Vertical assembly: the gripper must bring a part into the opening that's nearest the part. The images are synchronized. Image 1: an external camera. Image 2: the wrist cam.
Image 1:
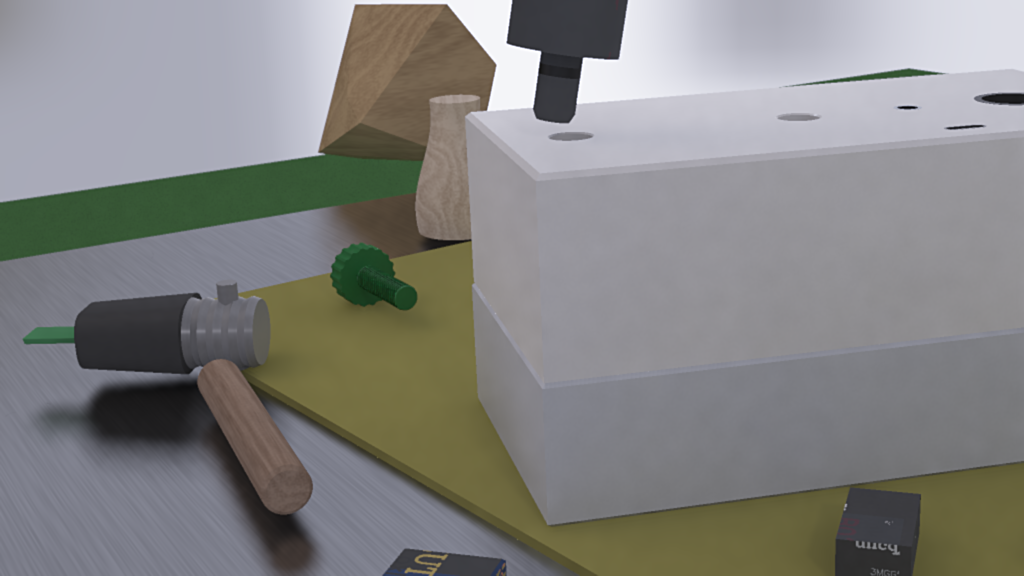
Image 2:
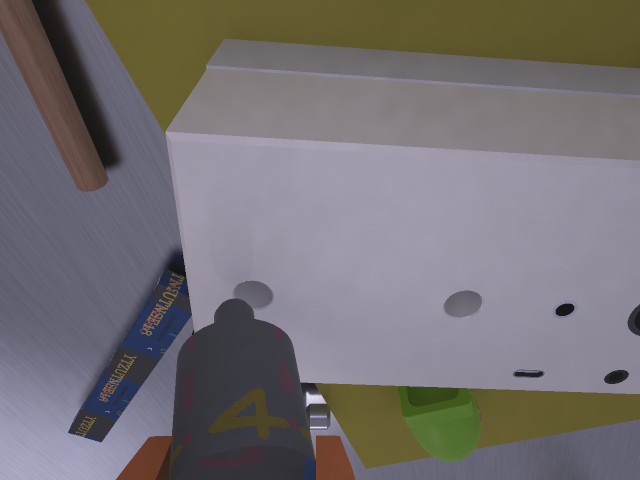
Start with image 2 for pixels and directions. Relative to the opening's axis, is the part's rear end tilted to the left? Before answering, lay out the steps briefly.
Tip at (233, 309)
30 mm back along its center line: (241, 421)
If it were straight, that would be at (210, 425)
The difference has a component of 29.3 px to the right
At about 5.35 px/mm, that's 29.3 / 5.35 = 5.5 mm
Its rear end leans asin(5.5 / 30) = 11° that way, so its tip points to the left
=> No
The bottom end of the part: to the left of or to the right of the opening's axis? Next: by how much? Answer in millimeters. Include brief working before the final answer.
Tip at (233, 309), opening at (253, 296)
Gap along the axis ≈ 4.0 mm
Pushed straight in, it lands at (236, 298)
Its miss has a component of 16.3 px to the left
Scale that way ≈ 4.05 px/mm
Offset = 16.3 / 4.05 = 4.0 mm
=> 4.0 mm left
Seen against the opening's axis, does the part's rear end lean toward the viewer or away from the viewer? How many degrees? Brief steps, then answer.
If it were straight, the part would be seen about 47° from end-on
It's seen about 44° from end-on
Its rear end leans 47 - 44 = 3° toward the viewer, so its tip points away from the viewer
=> 3° toward
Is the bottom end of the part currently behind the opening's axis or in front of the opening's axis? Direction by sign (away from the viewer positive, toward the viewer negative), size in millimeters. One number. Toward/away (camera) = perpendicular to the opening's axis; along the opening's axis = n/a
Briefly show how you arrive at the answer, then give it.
Image 2: tip at (233, 309), opening at (253, 296)
Image 1: tip at (552, 120), opening at (571, 136)
Let g be the gap along the axis, d the offset away from image 2's camera, and s the offset to the right in image 2
s ≈ -4.0 mm
In image 2 it looks 3.9 mm out along the axis: 0.7 g + 0.71 d + 0.02 s = 3.9
In image 1 it looks 3.6 mm out along the axis: 0.98 g - 0.19 d + 0.02 s = 3.6
Solving: g = 4.1 mm, d = 1.6 mm
=> 1.6
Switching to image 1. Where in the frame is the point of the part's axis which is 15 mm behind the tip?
(562, 51)
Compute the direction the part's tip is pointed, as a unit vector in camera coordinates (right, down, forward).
[-0.14, 0.96, 0.23]
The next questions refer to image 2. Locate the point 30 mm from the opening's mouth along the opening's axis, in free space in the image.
(236, 403)
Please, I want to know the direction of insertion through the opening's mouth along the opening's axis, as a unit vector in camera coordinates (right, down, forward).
[-0.01, -0.60, 0.80]
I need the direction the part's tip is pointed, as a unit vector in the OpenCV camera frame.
[-0.20, -0.58, 0.79]
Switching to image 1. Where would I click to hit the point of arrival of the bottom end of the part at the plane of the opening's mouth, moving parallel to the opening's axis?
(553, 138)
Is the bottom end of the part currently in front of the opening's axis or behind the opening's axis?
In front
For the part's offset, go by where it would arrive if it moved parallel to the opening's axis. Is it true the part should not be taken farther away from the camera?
No
